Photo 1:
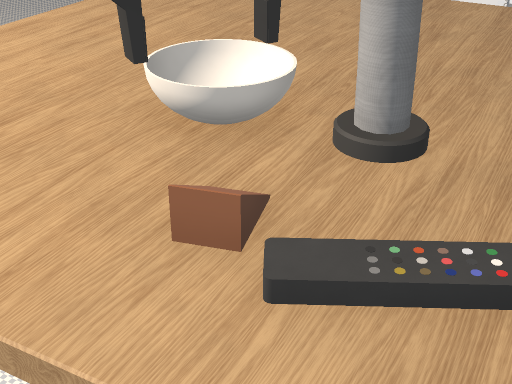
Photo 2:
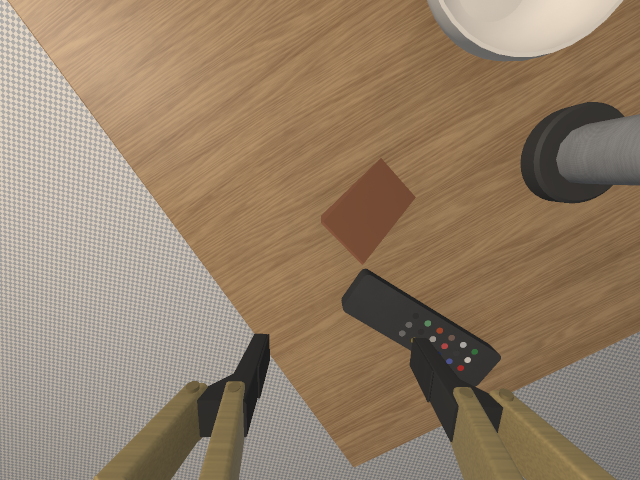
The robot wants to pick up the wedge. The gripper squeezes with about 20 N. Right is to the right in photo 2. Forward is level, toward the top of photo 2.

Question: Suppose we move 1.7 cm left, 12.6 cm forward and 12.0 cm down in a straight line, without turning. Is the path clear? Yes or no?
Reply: Yes
